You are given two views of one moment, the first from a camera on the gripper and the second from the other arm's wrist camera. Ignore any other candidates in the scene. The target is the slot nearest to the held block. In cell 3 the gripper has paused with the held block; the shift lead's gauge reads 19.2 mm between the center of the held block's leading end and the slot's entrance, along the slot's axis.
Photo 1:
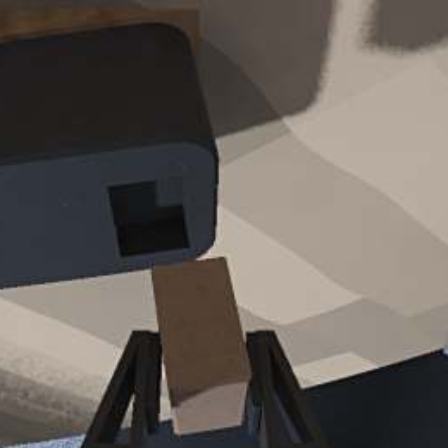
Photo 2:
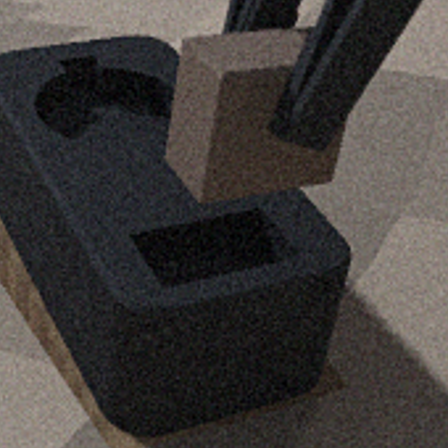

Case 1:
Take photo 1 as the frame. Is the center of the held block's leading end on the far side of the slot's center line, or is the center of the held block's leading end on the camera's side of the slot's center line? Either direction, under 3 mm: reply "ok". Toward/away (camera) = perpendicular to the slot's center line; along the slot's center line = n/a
ok
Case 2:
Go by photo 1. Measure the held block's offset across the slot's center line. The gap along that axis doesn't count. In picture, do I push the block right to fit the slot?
No
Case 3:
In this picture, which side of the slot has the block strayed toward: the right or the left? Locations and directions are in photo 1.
It has strayed toward the right.
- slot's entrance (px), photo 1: (151, 219)
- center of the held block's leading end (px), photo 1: (189, 293)
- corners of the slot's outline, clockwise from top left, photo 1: (106, 186), (188, 175), (190, 247), (120, 257)
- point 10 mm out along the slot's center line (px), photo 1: (158, 260)
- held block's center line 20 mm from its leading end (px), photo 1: (206, 388)
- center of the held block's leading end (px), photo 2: (248, 173)
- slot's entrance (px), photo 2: (215, 245)
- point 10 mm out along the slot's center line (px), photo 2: (221, 202)
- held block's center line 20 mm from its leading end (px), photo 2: (268, 72)
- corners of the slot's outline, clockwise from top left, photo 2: (128, 234), (261, 207), (301, 256), (163, 288)
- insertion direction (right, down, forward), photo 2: [-0.09, 0.83, 0.56]
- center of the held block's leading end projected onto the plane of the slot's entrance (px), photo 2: (234, 259)
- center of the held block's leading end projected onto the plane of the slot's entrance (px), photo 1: (173, 212)
